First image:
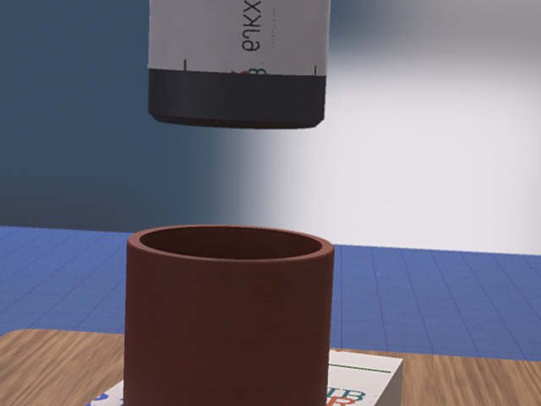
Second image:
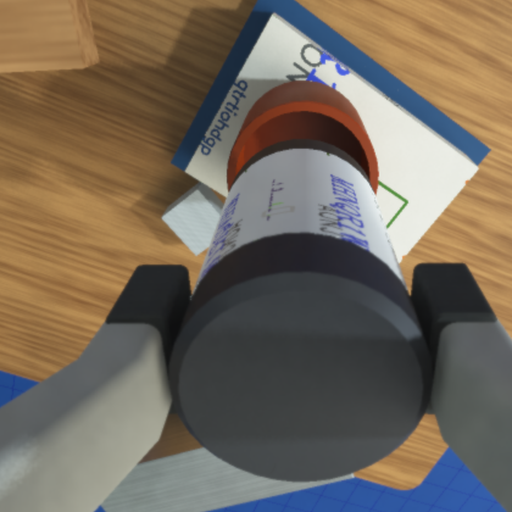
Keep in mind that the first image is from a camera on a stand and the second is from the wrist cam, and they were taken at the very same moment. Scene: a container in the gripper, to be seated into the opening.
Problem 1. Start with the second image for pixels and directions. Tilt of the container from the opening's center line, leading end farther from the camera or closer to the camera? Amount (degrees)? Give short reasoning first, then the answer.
Leading end at [301, 212]
50 mm back along its center line: [300, 296]
If it were straight, that would be at [300, 296]
The difference has a component of 0.0 px closer to the camera
At about 4.12 px/mm, that's 0.0 / 4.12 = 0.0 mm
Its back end leans asin(0.0 / 50) = 0° that way
Final answer: 0°
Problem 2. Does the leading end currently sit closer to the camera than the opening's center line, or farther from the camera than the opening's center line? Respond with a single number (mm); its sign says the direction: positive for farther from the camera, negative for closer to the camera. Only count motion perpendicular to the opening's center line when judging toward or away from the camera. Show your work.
The second image: leading end at [301, 212], opening at [302, 181]
The first image: leading end at [236, 123], opening at [231, 241]
Let g be the gap along the axis, d the offset away from the second image's camera, and s the offset to the right in the second image
s ≈ -0.3 mm
In the second image it looks 8.7 mm out along the axis: 0.3 g + 0.95 d = 8.7
In the first image it looks 28.8 mm out along the axis: 0.98 g + 0.05 d + 0.17 s = 28.8
Solving: g = 29.4 mm, d = -0.1 mm
Final answer: -0.1
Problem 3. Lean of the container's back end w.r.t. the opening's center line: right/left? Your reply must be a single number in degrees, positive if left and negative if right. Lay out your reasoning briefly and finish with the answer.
Leading end at [301, 212]
50 mm back along its center line: [300, 296]
If it were straight, that would be at [300, 296]
The difference has a component of 0.6 px right
At about 4.72 px/mm, that's 0.6 / 4.72 = 0.1 mm
Its back end leans asin(0.1 / 50) = 0° that way
Final answer: 0
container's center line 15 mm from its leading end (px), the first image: [238, 60]
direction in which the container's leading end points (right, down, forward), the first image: [-0.04, 0.99, 0.14]
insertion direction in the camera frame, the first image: [-0.04, 0.99, 0.14]
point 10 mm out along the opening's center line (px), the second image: [302, 191]
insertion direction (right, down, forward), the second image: [0.02, -0.52, 0.85]
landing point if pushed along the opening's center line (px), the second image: [301, 181]
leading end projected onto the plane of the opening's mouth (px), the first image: [231, 241]
